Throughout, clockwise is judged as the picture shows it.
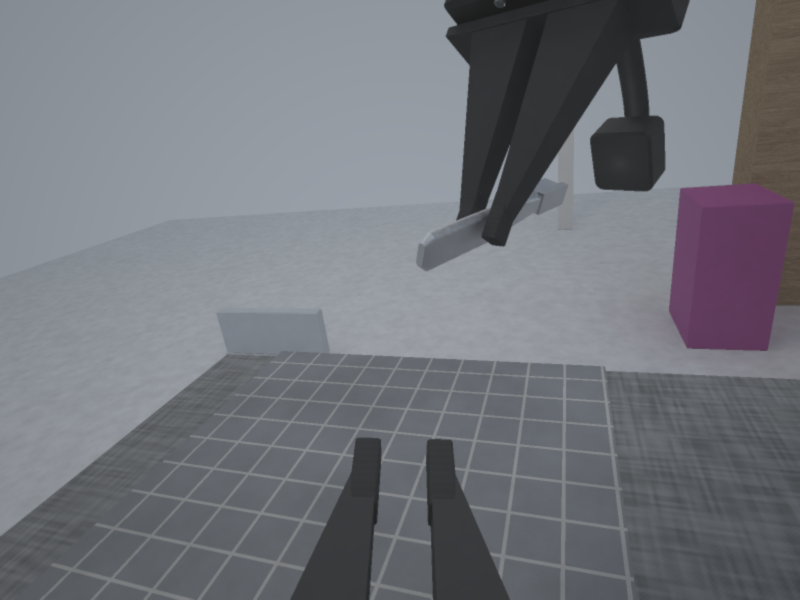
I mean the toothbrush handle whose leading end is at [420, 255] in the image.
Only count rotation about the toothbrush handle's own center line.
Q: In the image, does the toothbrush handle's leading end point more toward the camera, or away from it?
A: toward
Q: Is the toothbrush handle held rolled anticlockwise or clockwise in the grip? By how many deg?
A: clockwise, 19 deg
